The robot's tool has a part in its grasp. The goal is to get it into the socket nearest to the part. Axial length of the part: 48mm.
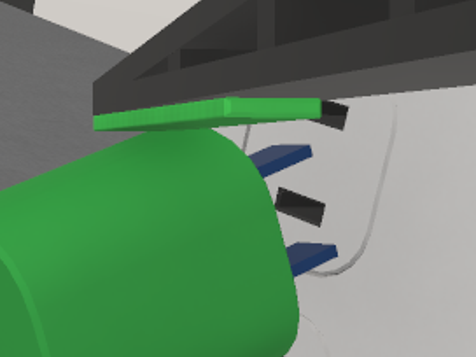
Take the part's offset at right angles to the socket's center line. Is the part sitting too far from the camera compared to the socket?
No
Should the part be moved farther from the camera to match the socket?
Yes
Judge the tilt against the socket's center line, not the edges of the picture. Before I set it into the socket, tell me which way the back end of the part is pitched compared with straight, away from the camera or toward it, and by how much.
Away from the camera by 6.0°
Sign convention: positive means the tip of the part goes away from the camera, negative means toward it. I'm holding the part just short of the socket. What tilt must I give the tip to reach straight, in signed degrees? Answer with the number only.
6.0
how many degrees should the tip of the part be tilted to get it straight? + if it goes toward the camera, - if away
-6.0°
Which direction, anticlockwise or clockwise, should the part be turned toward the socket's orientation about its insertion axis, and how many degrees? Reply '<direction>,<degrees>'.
clockwise,16.3
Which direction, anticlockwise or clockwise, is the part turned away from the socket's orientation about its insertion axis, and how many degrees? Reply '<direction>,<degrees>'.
anticlockwise,16.3
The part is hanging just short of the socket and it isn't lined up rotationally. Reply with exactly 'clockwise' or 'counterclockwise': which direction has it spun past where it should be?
counterclockwise
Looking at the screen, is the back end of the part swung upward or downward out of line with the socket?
downward
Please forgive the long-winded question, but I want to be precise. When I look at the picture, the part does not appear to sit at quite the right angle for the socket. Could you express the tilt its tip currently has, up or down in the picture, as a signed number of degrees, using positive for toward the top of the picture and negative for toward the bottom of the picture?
+19.5°
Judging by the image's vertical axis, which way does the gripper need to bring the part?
Up
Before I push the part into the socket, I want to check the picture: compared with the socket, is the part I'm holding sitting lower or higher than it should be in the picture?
lower
